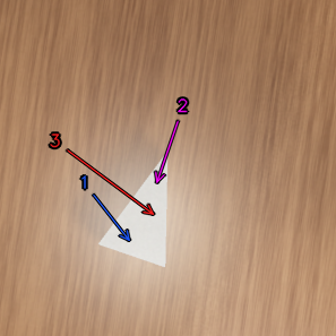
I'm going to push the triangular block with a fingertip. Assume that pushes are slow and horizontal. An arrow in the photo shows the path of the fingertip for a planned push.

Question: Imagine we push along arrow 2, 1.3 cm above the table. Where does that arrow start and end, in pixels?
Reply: From (177, 121) to (157, 182)

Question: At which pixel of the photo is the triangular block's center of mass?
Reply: (143, 221)

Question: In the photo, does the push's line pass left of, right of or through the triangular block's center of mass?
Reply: Through it

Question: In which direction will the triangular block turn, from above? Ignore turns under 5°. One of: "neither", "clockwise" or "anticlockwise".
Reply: neither
